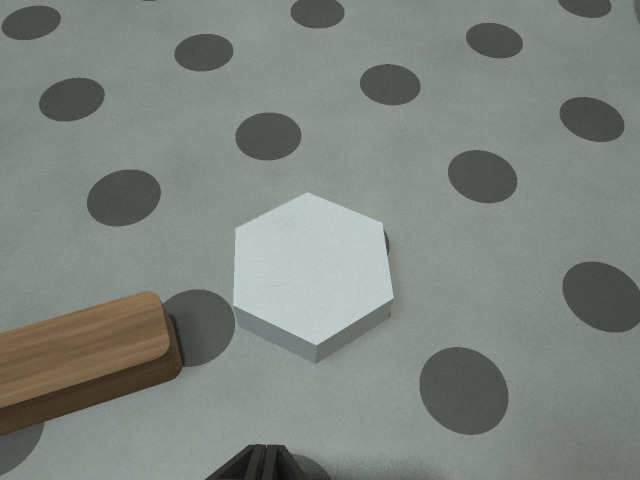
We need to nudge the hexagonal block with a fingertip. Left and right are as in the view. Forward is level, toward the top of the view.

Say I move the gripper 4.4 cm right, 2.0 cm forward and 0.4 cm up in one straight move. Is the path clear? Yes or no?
Yes

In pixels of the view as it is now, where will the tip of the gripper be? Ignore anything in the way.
[448, 379]
